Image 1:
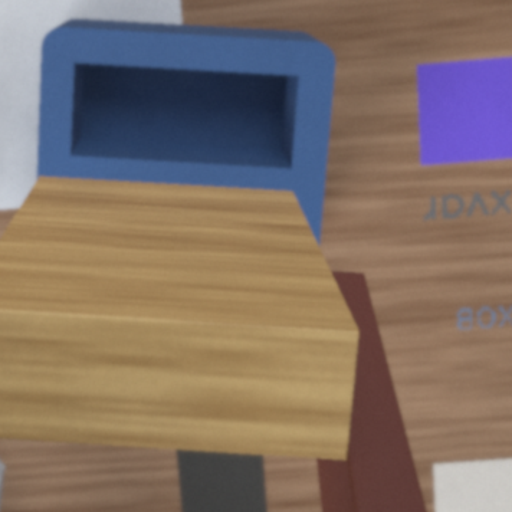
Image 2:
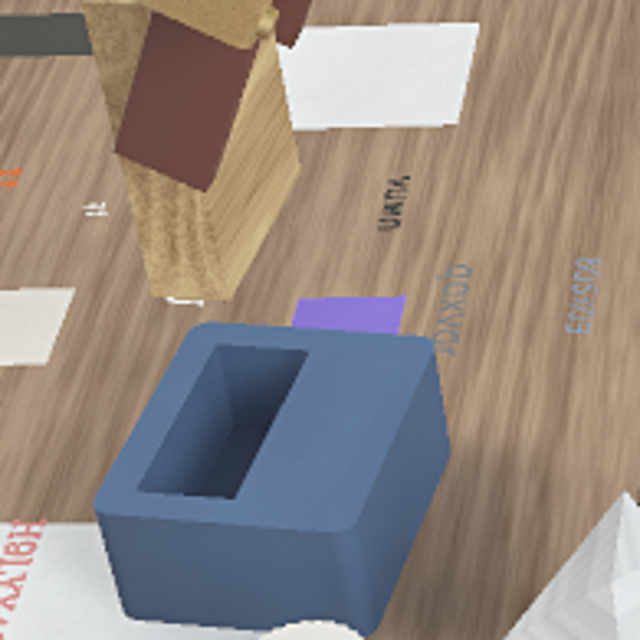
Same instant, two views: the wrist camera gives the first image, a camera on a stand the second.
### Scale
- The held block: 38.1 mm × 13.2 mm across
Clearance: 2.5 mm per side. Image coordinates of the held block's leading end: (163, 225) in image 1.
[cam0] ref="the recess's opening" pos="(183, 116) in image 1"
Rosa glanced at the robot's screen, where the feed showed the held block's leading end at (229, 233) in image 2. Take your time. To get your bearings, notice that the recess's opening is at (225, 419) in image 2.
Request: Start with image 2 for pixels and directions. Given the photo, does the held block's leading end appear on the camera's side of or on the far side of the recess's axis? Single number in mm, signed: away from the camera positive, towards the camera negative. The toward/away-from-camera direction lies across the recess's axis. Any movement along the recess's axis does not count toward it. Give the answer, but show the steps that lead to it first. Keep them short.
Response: Leading end at (229, 233), recess at (225, 419)
Gap along the axis ≈ 42.4 mm
Pushed straight in, it lands at (272, 432)
Its miss has a component of 22.3 px towards the camera
Scale that way ≈ 3.36 px/mm
Offset = 22.3 / 3.36 = 6.6 mm
=> -6.6
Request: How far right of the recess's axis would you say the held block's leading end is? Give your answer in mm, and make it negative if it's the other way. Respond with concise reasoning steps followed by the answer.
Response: Leading end at (229, 233), recess at (225, 419)
Gap along the axis ≈ 42.4 mm
Pushed straight in, it lands at (272, 432)
Its miss has a component of 43.0 px right
Scale that way ≈ 5.67 px/mm
Offset = 43.0 / 5.67 = 7.6 mm
=> 7.6
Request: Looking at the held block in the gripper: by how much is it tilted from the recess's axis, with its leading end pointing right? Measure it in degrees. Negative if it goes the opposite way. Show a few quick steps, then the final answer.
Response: Leading end at (229, 233)
10 mm back along its center line: (218, 182)
If it were straight, that would be at (218, 182)
The difference has a component of 0.0 px left
At about 6.15 px/mm, that's 0.0 / 6.15 = 0.0 mm
Its back end leans asin(0.0 / 10) = 0° that way
=> 0
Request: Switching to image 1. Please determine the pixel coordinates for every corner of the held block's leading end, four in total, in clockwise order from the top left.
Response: (39, 175), (292, 190), (285, 274), (36, 259)
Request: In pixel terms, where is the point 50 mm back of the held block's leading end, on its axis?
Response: (155, 367)
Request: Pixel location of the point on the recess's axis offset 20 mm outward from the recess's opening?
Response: (184, 135)
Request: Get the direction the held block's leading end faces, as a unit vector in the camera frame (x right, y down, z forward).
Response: [0.02, -0.17, 0.99]
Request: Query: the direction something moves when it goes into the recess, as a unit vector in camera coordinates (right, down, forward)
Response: [0.02, -0.17, 0.99]
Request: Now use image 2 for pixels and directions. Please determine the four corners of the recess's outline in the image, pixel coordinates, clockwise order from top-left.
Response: (216, 344), (310, 350), (234, 499), (135, 491)
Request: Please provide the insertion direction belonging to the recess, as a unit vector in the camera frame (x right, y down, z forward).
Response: [0.07, 0.75, 0.66]
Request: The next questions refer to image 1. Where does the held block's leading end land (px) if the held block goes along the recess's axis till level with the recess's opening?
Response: (167, 164)
